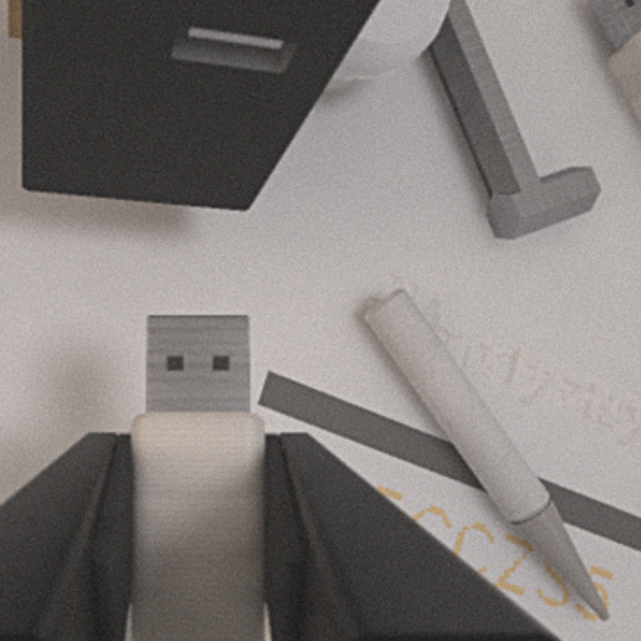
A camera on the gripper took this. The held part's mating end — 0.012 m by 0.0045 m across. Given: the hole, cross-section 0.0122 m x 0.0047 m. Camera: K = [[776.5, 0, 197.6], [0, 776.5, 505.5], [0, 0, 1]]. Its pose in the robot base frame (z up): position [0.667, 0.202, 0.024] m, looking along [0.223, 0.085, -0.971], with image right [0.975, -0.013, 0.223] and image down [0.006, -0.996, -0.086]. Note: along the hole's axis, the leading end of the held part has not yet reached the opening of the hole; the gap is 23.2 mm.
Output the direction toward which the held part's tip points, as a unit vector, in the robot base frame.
[0.01, 1.00, 0.01]
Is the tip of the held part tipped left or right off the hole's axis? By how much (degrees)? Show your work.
Tip at [198, 320]
30 mm back along its center line: [198, 574]
If it were straight, that would be at [201, 574]
The difference has a component of 3.5 px left
At about 8.65 px/mm, that's 3.5 / 8.65 = 0.4 mm
Its tail end leans asin(0.4 / 30) = 1° that way, so its tip points right
Answer: right, 1 deg
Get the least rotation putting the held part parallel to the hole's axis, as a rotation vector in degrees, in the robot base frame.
[0, 0, 1]
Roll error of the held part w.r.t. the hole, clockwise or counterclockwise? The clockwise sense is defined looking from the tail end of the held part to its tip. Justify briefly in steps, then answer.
Across its tip, its midline runs from [147, 320] to [248, 320]
Matched to the hole, that would run from [148, 317] to [246, 324]
So it's rolled about 13° counterclockwise
Answer: counterclockwise
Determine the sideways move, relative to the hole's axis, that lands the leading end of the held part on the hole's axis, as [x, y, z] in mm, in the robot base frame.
[0.6, 0.0, 15.5]
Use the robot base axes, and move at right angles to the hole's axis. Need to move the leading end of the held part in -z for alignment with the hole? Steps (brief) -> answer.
Move right ≈ 4.4 mm, along [0.97, 0.00, 0.25]
Move away from the camera ≈ -14.9 mm, along [0.25, 0.00, -0.97]
z: 4.4 × 0.25 + -14.9 × -0.97 = 15.6 mm
Answer: no
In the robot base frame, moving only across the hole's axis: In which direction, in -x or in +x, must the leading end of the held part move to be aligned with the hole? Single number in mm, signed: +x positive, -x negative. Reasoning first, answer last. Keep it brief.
Move right ≈ 4.4 mm, along [0.97, 0.00, 0.25]
Move away from the camera ≈ -14.9 mm, along [0.25, 0.00, -0.97]
x: 4.4 × 0.97 + -14.9 × 0.25 = 0.5 mm
Answer: 0.5
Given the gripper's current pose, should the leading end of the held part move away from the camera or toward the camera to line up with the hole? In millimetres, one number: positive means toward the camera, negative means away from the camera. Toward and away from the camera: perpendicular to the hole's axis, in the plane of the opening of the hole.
14.9
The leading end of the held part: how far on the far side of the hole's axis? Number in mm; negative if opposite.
14.9
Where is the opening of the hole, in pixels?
[234, 50]
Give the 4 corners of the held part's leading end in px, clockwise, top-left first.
[146, 314], [249, 314], [247, 326], [148, 326]
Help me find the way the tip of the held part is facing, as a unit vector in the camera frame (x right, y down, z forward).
[0.00, -1.00, 0.08]
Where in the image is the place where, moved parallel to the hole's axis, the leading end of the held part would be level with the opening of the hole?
[195, 134]
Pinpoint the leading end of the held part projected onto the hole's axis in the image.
[238, 271]
